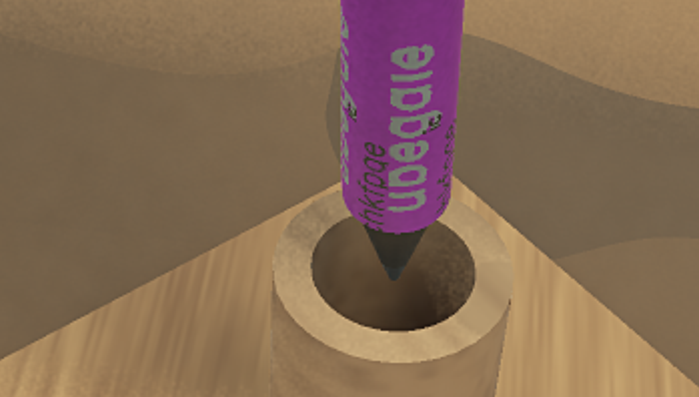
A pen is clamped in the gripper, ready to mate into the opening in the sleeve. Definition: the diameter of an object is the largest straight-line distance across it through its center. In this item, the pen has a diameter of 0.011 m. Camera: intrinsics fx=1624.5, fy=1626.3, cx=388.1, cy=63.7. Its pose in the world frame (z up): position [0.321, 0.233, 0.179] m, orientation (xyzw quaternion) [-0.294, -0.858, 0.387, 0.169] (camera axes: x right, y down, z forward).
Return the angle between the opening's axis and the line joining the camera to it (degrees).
43 degrees

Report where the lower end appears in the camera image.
(393, 276)

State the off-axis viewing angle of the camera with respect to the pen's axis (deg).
35 degrees

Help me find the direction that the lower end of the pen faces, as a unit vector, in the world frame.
[-0.11, -0.06, -0.99]

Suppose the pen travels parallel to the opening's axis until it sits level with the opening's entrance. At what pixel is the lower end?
(393, 277)

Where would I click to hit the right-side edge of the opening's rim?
(475, 276)

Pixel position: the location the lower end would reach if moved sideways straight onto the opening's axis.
(393, 266)

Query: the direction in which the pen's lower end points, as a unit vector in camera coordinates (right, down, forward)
[-0.02, 0.68, 0.73]

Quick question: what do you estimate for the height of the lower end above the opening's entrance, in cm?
0.0 cm

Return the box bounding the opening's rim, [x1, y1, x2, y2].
[310, 208, 475, 331]

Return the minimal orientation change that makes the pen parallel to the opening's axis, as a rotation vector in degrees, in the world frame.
[4, -7, 0]

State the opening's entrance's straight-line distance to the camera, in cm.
17.7 cm

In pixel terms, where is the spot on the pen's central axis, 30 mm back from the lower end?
(399, 89)

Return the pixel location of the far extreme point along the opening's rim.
(399, 209)

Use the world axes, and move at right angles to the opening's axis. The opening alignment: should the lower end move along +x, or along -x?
-x

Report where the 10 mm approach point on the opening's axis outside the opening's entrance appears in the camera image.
(399, 202)

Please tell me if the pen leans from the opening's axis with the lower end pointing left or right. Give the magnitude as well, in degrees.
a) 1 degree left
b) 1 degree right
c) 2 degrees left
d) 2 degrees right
d

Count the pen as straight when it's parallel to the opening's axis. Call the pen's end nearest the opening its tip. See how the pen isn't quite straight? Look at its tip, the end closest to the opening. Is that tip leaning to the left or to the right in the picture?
Right

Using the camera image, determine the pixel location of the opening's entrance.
(393, 267)

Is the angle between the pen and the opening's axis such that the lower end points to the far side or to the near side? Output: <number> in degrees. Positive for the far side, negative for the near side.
7

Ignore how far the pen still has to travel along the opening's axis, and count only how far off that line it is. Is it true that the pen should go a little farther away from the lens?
Yes

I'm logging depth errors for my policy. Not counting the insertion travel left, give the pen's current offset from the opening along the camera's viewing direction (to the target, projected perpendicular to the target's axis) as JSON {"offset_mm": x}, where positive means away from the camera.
{"offset_mm": -1}
